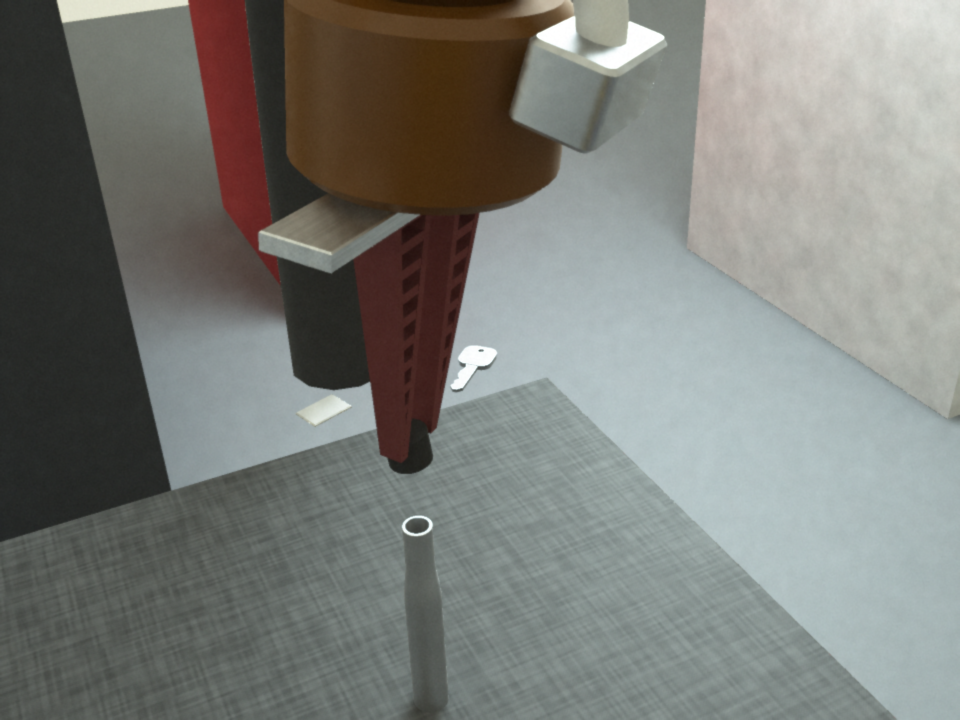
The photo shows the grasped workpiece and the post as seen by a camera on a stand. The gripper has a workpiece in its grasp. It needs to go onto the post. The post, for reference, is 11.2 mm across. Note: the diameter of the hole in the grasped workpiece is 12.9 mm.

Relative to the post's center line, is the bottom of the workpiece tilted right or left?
Right
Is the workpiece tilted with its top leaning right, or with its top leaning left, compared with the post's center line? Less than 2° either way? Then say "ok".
Left
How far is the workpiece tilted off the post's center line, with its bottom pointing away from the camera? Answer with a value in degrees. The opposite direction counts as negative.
0
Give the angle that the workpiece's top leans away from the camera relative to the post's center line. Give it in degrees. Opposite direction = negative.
0
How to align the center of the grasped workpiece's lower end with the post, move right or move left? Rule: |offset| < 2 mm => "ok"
ok
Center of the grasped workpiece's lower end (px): (411, 460)
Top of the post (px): (417, 525)
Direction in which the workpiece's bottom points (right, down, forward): [0.15, 0.83, 0.54]
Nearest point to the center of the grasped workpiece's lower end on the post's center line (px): (412, 463)
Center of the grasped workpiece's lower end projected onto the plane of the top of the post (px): (416, 522)
